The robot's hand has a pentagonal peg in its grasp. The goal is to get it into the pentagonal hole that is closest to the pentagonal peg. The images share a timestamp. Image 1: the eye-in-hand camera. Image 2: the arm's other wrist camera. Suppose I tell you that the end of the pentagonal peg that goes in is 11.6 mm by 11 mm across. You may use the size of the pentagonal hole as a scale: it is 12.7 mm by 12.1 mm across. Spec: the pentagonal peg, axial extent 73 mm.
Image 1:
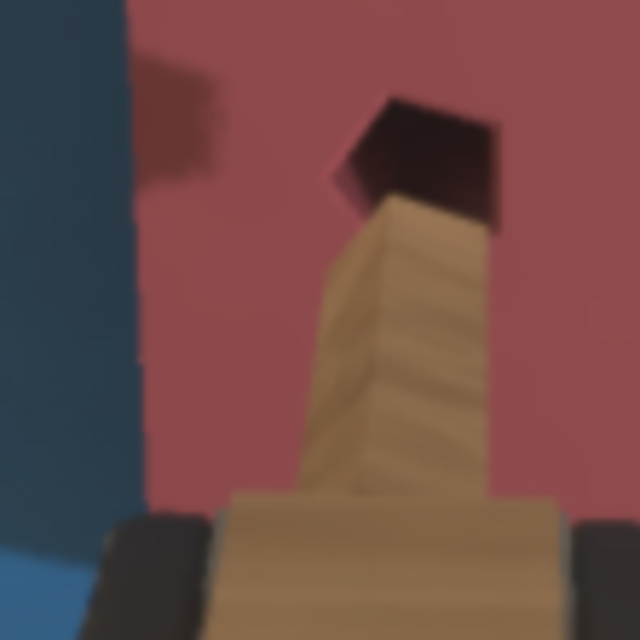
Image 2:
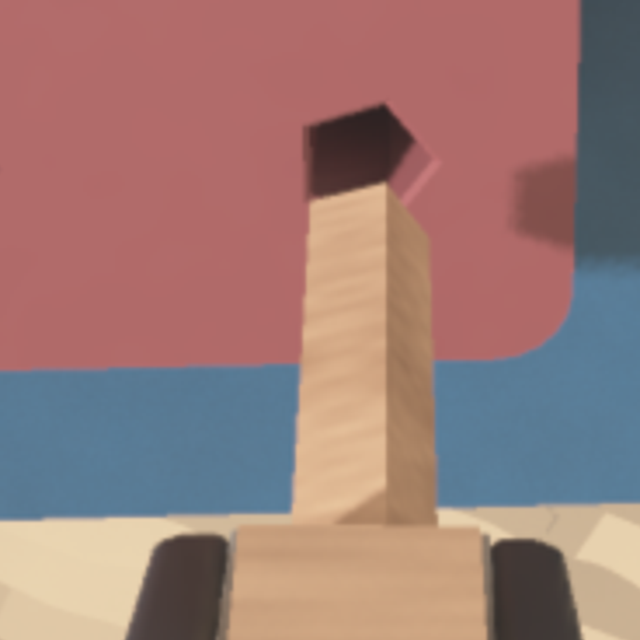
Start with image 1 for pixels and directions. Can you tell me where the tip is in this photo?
(414, 273)
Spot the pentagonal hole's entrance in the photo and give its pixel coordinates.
(419, 179)
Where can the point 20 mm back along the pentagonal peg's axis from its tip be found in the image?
(406, 393)
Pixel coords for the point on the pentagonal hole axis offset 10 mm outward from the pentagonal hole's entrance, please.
(416, 228)
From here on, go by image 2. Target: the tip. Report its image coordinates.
(363, 236)
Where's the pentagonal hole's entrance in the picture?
(365, 163)
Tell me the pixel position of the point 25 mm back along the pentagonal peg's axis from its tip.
(360, 398)
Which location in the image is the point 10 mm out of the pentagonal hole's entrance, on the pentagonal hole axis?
(363, 217)
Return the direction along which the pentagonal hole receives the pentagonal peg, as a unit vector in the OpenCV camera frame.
[-0.08, -0.47, 0.88]
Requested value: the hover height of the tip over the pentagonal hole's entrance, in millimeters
15.3
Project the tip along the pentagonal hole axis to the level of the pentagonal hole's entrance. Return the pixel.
(366, 152)
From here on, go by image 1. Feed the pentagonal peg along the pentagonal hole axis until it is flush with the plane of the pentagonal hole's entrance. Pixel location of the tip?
(418, 195)
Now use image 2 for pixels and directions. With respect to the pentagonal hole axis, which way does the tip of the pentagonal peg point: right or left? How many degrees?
0°
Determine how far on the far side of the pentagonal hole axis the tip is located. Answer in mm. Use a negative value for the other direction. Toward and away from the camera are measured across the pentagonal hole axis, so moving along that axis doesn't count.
-1.2
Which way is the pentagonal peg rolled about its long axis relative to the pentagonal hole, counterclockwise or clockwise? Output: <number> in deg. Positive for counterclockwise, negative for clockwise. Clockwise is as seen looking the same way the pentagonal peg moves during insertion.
-3
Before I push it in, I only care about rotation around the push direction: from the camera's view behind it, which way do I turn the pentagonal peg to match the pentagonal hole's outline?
Counterclockwise
